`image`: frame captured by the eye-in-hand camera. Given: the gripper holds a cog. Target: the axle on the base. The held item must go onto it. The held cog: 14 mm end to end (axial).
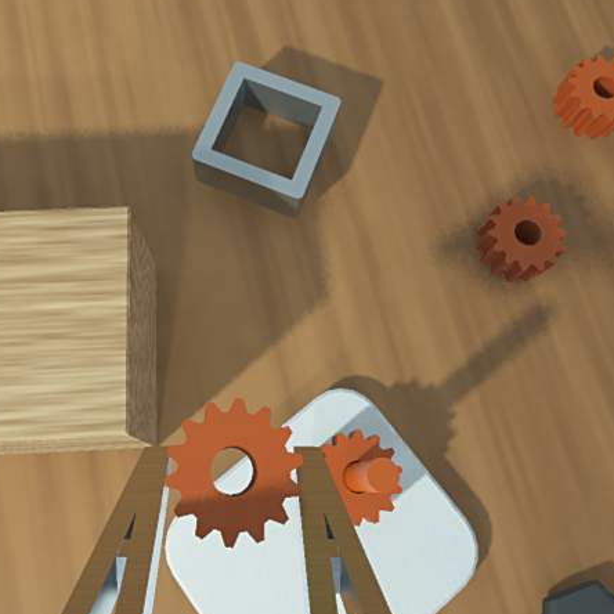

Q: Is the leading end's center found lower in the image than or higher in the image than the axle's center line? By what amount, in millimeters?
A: Higher, 0.4 mm
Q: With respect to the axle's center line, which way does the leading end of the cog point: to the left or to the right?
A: Left
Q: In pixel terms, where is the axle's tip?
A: (383, 475)
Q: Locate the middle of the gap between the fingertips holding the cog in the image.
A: (232, 457)
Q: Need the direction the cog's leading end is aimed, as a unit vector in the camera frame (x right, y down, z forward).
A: [-0.06, 0.35, 0.93]
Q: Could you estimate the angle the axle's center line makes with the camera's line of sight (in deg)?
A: 9 degrees
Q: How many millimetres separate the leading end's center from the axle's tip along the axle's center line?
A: Unclear when looking along the axis: roughly 7 to 24 mm. A side view would help.
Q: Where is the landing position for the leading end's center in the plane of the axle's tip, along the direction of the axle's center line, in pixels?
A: (232, 472)
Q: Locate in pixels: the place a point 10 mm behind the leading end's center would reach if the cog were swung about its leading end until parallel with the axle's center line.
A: (229, 469)
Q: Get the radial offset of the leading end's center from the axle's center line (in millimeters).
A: 28.3 mm
